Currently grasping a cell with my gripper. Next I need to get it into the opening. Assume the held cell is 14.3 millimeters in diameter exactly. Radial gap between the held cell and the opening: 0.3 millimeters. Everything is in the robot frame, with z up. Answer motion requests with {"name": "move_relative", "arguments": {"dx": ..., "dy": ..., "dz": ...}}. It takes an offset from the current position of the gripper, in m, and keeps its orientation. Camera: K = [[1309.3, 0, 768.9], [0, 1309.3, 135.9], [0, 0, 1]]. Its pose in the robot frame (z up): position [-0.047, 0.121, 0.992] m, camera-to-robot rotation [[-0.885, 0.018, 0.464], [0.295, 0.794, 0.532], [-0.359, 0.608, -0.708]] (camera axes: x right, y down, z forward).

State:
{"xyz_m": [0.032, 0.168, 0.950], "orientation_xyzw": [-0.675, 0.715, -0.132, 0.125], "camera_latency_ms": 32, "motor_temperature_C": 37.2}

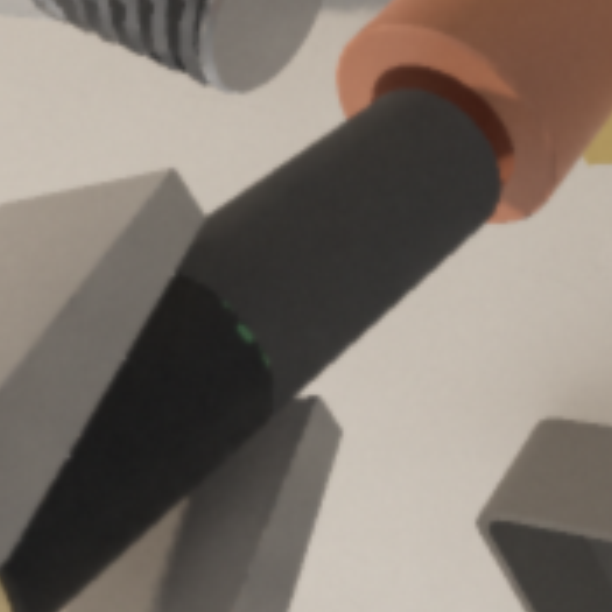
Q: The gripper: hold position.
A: {"name": "move_relative", "arguments": {"dx": 0.000, "dy": 0.000, "dz": 0.000}}
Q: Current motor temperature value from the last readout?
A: 37.2 C
